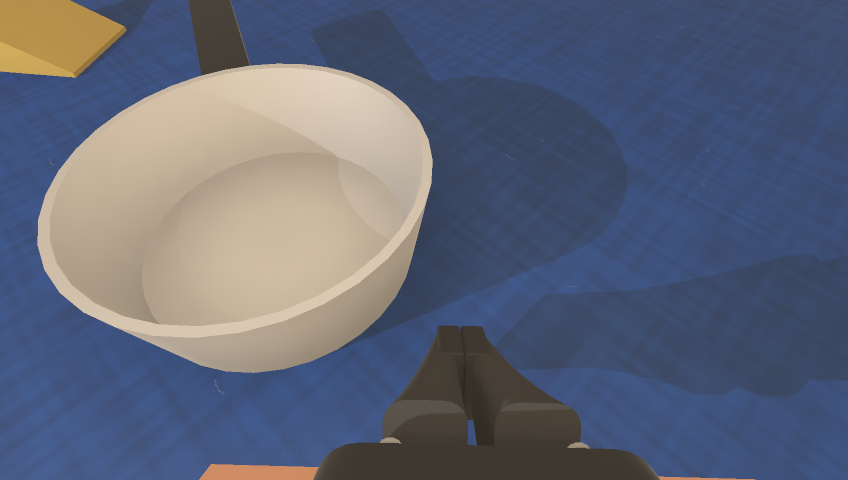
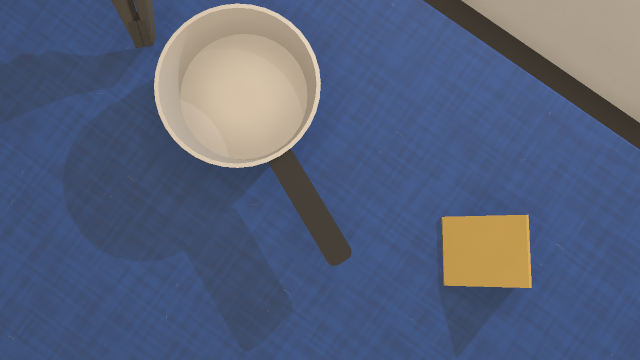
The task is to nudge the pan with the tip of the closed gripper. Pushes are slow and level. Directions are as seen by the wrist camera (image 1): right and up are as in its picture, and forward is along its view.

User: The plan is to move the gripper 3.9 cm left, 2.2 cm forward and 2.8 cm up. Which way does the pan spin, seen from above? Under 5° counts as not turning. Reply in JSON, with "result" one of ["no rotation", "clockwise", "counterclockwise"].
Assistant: {"result": "no rotation"}
